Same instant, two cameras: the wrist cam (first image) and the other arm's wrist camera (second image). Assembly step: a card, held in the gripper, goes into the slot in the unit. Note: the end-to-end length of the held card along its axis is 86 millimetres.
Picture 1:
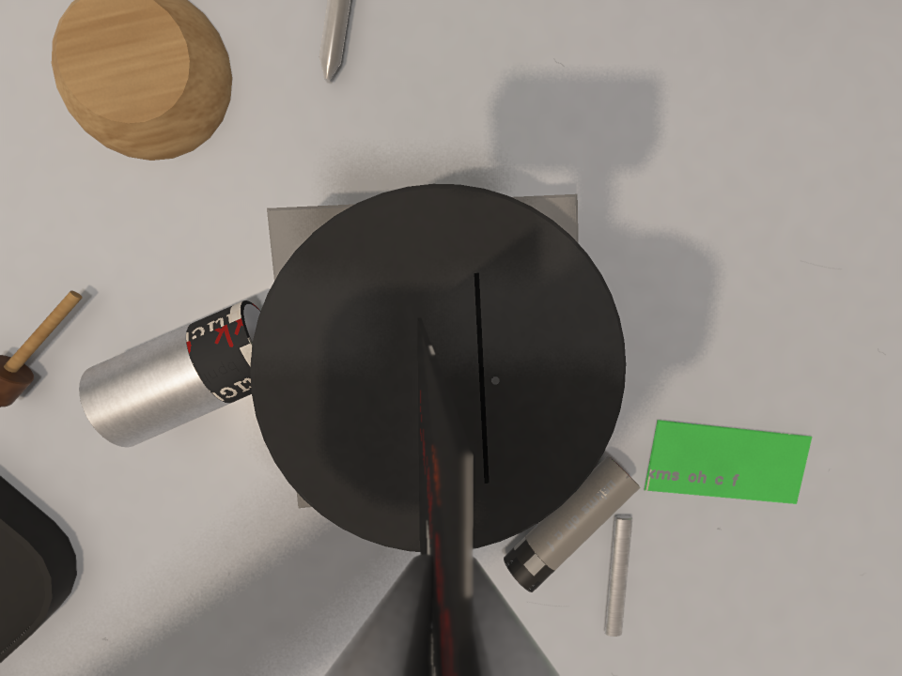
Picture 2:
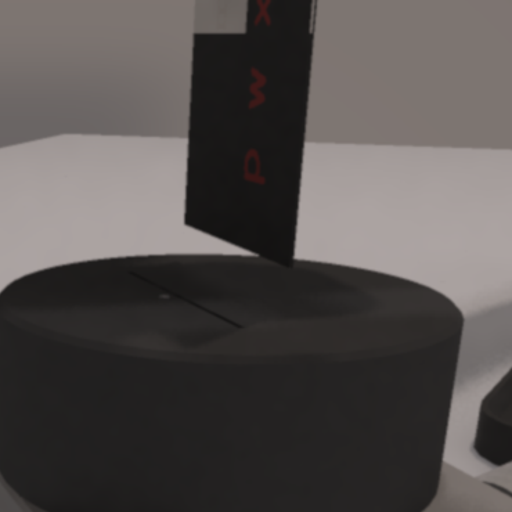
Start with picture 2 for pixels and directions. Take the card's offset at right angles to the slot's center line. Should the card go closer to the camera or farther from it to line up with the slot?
Closer
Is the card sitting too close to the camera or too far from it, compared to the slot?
Too far
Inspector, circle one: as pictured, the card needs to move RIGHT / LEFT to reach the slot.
Left
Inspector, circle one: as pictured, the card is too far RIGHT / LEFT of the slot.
Right
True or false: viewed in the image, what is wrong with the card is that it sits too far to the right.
True
